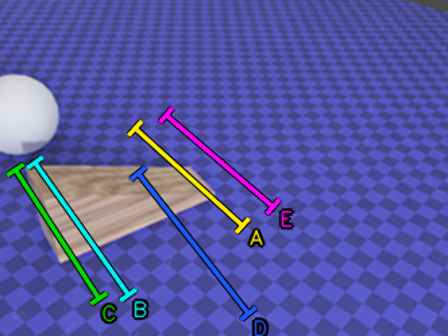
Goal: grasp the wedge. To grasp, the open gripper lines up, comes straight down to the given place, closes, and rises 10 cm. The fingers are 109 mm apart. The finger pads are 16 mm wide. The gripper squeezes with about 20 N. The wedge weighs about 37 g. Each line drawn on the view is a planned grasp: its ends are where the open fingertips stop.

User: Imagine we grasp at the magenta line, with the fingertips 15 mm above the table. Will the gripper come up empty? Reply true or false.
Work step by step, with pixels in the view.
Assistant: Open fingertips: (166, 115) and (273, 206)
Way in: clear.
Between the pads: nothing. They close 29 mm to the side of it.
Answer: true
